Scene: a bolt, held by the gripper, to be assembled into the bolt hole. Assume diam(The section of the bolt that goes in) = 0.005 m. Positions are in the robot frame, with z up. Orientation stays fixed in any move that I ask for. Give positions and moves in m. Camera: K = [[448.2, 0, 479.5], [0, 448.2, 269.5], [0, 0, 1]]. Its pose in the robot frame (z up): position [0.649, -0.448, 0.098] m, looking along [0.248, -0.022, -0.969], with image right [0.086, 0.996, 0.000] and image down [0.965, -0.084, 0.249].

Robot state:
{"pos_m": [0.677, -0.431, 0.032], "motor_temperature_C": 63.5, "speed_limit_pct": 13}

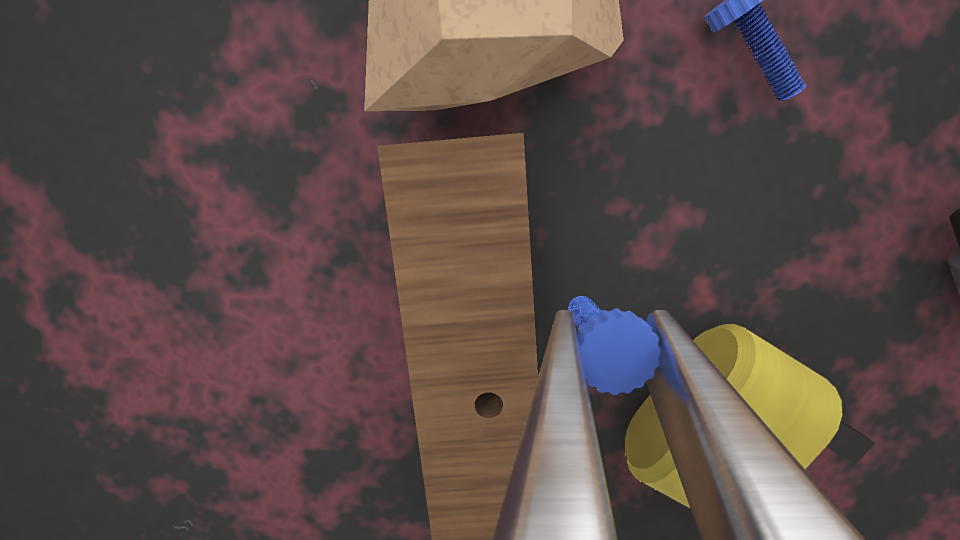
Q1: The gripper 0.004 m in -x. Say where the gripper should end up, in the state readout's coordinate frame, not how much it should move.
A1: [0.673, -0.431, 0.032]
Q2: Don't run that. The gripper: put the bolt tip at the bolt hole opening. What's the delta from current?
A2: [0.021, -0.019, -0.004]
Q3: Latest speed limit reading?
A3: 13%
